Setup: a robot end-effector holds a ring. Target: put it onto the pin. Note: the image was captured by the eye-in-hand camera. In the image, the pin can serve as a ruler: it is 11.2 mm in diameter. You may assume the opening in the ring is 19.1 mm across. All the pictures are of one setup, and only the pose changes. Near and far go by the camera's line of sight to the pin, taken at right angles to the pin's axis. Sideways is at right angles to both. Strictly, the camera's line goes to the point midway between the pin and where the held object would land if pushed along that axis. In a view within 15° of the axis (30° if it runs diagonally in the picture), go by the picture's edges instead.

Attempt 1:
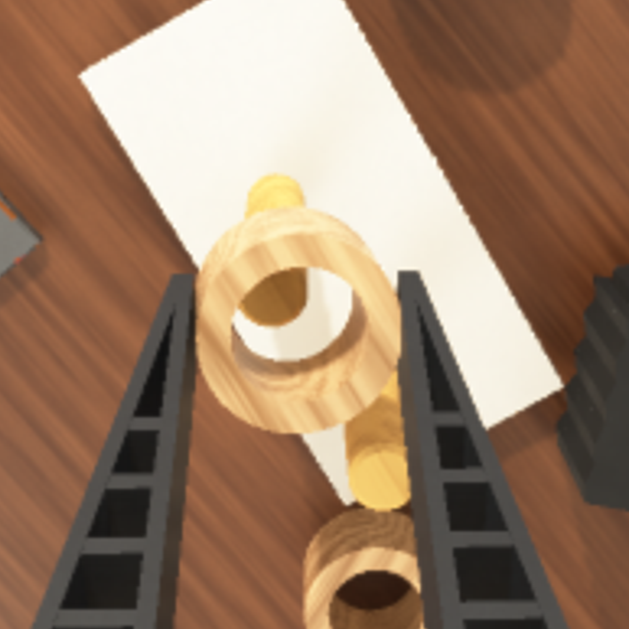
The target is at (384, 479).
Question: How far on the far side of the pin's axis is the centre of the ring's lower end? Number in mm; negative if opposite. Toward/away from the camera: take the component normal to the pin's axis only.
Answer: -31.1
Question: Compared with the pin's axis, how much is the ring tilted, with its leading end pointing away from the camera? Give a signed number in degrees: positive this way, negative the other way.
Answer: 1.3
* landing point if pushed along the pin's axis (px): (289, 294)

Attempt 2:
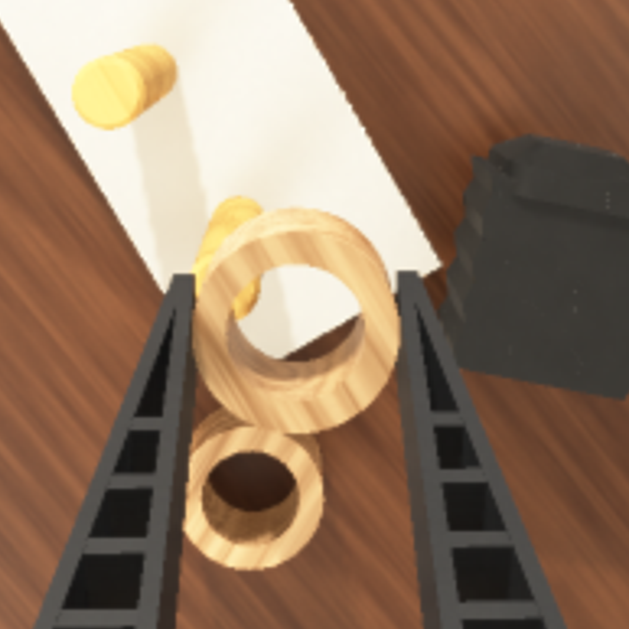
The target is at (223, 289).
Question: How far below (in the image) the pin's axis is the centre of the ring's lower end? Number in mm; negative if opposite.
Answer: 0.4
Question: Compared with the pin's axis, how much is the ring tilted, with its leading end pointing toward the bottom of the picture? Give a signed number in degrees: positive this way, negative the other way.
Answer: -2.2
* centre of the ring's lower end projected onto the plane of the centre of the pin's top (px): (296, 291)

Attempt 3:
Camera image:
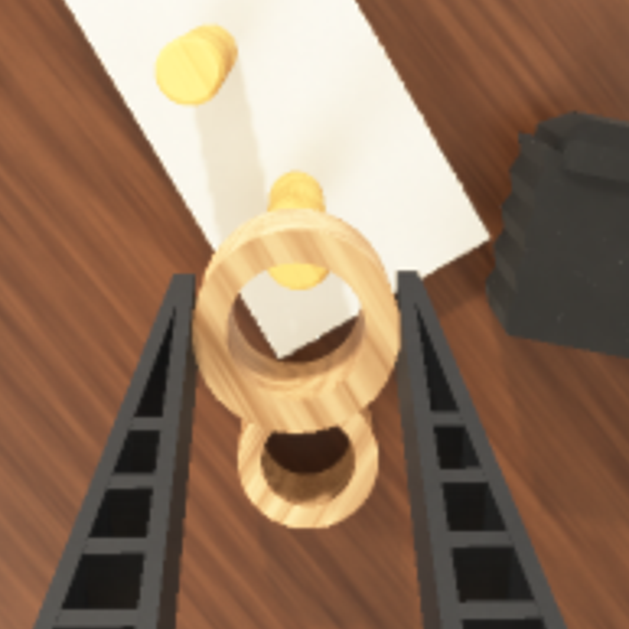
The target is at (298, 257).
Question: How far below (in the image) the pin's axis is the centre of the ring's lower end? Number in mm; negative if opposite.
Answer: 3.1
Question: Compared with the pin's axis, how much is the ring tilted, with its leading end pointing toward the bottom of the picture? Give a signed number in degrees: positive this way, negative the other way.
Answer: 0.0
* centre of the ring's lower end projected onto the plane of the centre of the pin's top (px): (295, 276)

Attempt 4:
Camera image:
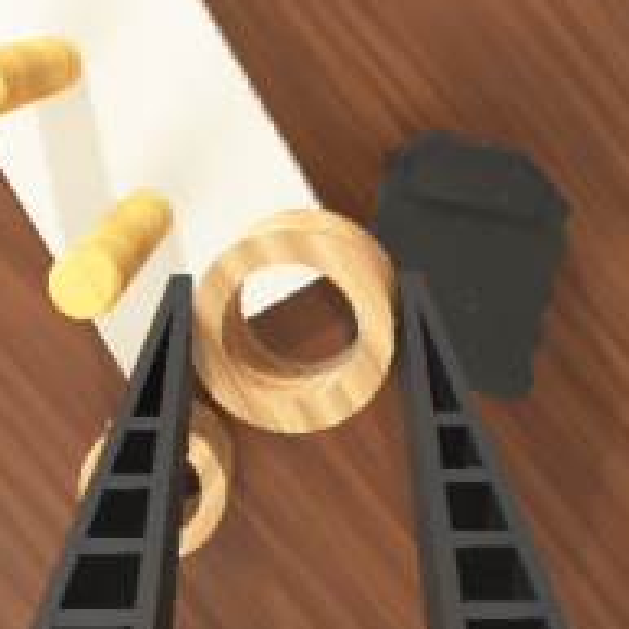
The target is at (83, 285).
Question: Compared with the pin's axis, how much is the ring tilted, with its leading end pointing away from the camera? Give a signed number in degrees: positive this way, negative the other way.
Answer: -2.6
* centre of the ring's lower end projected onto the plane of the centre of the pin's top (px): (306, 294)

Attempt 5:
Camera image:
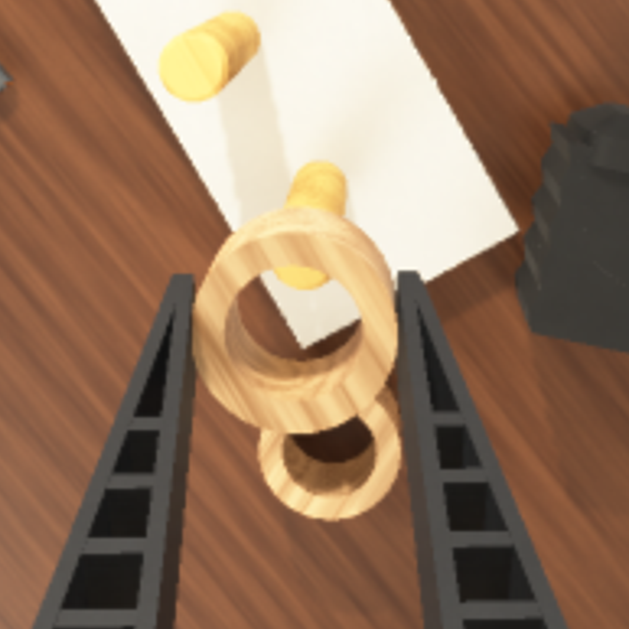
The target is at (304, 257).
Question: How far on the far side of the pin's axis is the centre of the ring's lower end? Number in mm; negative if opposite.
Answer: 3.1
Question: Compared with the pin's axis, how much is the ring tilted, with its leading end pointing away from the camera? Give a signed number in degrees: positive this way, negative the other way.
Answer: 0.0
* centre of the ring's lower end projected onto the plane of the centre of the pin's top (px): (305, 277)

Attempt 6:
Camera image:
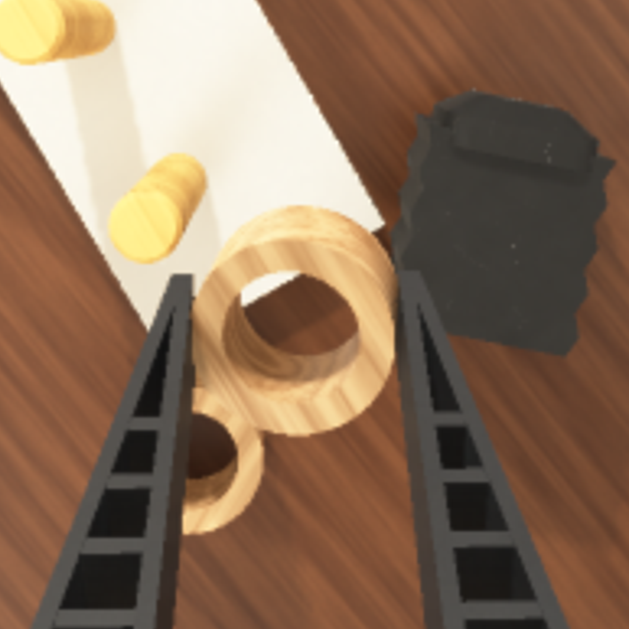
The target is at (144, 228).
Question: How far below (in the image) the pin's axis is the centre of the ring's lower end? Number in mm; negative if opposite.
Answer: 9.8
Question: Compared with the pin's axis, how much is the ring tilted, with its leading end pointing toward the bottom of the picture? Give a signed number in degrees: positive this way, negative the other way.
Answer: -8.2
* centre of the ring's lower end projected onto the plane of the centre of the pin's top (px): (304, 291)

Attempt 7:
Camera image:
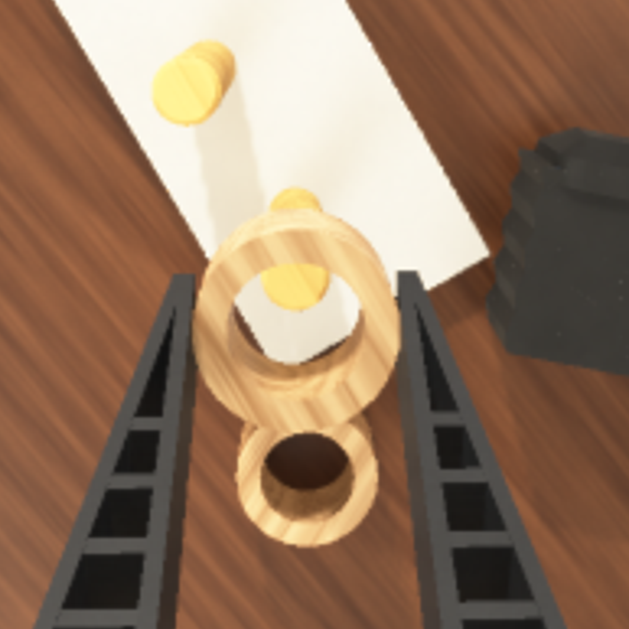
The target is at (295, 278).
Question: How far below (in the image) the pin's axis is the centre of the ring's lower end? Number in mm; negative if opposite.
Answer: 0.0
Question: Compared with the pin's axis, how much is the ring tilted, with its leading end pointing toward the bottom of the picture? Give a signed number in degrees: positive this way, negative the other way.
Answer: 0.0
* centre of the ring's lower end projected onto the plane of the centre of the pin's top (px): (295, 278)

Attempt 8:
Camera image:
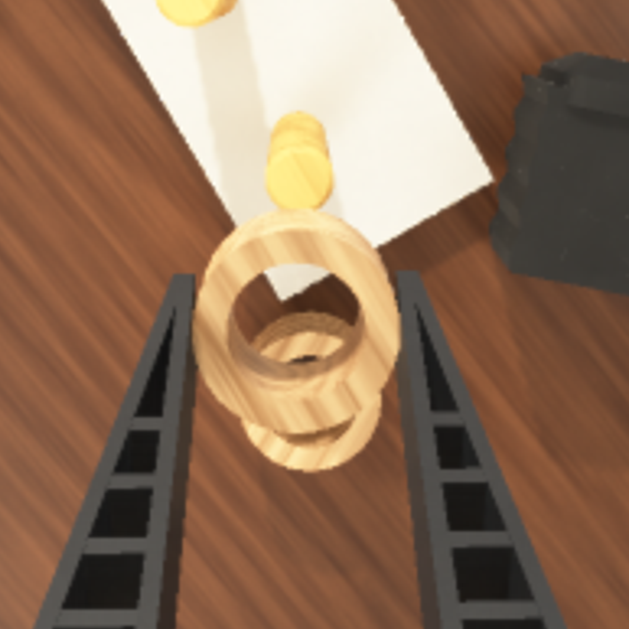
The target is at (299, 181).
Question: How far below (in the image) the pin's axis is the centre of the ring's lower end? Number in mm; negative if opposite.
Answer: 15.7
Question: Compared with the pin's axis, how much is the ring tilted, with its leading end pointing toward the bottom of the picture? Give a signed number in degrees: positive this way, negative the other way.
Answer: -0.2
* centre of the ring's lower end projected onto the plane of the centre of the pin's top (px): (295, 277)
